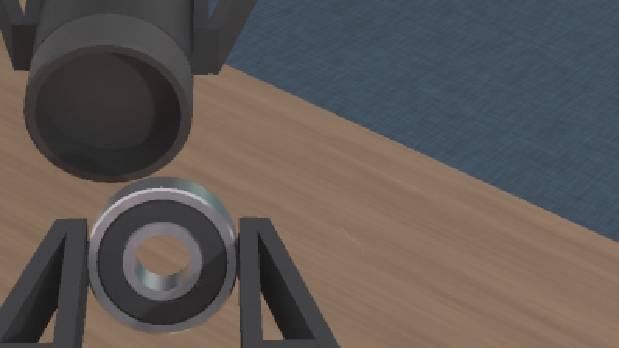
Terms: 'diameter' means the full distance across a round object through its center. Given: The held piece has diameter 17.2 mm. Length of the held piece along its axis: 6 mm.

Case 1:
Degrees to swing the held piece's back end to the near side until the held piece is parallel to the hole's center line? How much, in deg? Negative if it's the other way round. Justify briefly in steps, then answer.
If it were straight, the held piece would be seen about 36° from end-on
It's seen about 15° from end-on
Its back end leans 36 - 15 = 21° to the near side, so its leading end points to the far side
So: -21
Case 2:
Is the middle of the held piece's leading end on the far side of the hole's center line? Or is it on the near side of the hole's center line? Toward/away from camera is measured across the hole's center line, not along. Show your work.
Leading end at (164, 248), hole at (108, 115)
Gap along the axis ≈ 22.9 mm
Pushed straight in, it lands at (168, 142)
Its miss has a component of 23.2 px to the far side
Scale that way ≈ 6.7 px/mm
Offset = 23.2 / 6.7 = 3.5 mm
So: far side
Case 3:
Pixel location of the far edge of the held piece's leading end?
(158, 319)
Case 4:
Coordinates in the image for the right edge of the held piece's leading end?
(238, 253)
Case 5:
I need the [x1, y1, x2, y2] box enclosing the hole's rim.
[35, 52, 180, 175]
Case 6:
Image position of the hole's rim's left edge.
(35, 110)
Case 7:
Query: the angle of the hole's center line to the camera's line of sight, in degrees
32°
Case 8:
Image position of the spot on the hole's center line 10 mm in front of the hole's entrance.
(104, 158)
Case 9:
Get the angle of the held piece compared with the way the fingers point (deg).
20°
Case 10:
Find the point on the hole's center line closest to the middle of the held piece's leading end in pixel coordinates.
(98, 220)
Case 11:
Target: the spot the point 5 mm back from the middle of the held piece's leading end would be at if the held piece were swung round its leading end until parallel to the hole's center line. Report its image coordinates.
(163, 274)
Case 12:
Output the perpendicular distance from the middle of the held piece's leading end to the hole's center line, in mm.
8.4 mm
